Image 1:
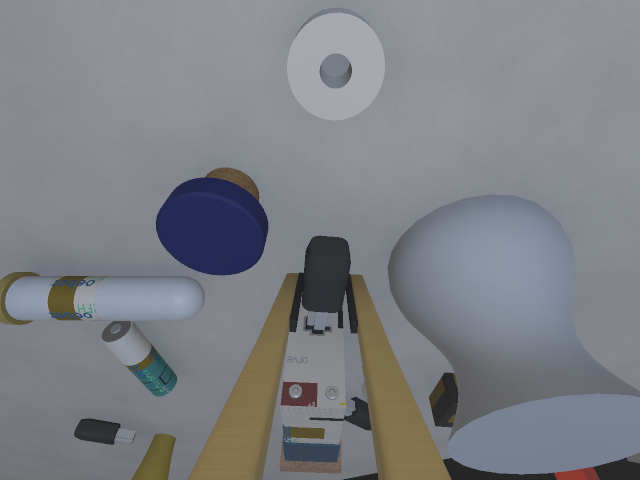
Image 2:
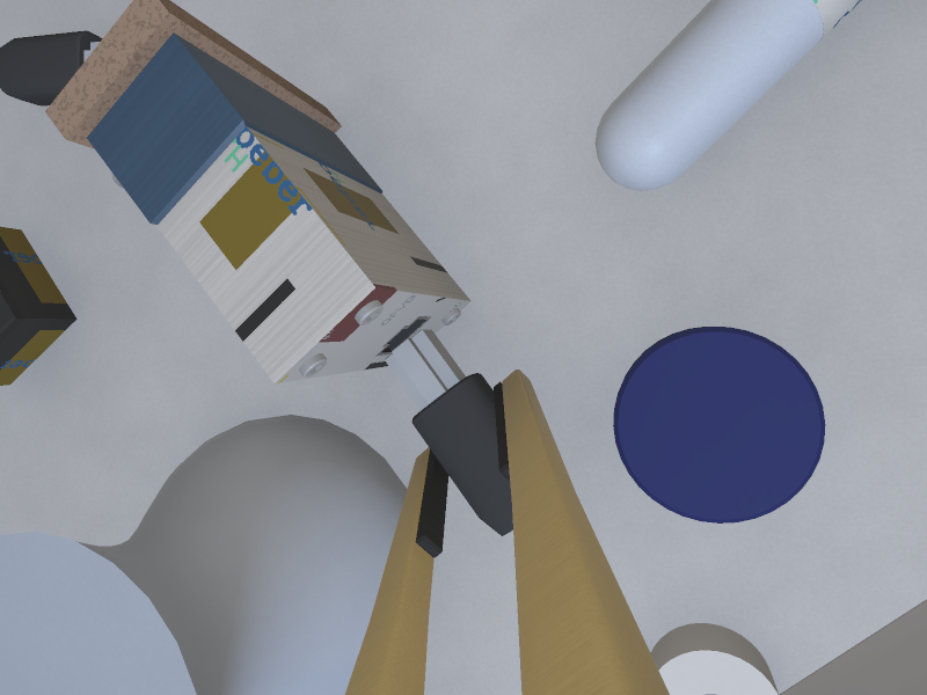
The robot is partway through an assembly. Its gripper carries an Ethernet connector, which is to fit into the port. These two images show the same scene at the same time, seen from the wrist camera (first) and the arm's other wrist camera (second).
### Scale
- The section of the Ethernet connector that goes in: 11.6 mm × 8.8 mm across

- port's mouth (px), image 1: (317, 323)
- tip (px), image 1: (319, 320)
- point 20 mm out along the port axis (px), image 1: (319, 296)
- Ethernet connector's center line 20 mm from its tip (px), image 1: (323, 292)
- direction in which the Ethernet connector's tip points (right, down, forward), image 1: [-0.08, 0.77, 0.64]
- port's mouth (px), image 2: (404, 335)
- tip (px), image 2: (407, 343)
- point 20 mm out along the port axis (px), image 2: (457, 402)
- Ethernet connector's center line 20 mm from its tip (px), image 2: (457, 413)
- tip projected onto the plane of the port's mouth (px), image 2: (403, 337)
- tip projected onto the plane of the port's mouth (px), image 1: (319, 322)
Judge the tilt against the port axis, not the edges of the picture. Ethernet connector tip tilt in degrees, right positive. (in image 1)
-3.0
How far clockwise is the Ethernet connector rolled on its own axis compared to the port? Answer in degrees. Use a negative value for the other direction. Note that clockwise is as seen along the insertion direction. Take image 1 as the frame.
-0.1
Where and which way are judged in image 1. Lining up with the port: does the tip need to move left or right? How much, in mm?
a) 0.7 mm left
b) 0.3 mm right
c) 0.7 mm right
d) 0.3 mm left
a
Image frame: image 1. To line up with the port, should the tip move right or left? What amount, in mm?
0.7 mm left
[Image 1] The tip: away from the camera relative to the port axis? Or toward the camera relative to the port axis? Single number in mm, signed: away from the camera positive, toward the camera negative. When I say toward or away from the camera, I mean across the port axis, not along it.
0.6
